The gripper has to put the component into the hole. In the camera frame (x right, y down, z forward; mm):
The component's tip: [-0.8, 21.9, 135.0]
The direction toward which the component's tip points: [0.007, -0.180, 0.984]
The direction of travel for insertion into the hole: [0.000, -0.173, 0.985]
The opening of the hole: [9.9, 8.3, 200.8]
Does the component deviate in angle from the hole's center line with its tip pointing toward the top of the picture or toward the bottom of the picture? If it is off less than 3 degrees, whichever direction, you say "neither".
neither
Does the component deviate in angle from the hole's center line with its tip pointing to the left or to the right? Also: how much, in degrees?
0 degrees
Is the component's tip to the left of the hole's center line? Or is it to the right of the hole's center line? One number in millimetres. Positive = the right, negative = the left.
-11
